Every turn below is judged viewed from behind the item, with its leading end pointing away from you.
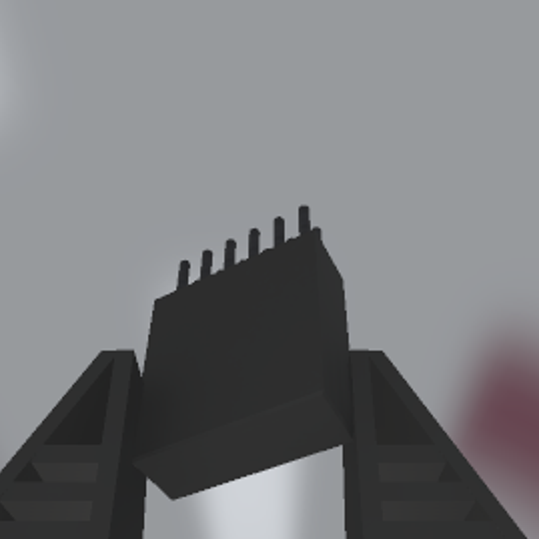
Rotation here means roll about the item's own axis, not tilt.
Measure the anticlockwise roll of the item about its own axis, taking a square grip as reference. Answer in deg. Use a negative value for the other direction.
27.7
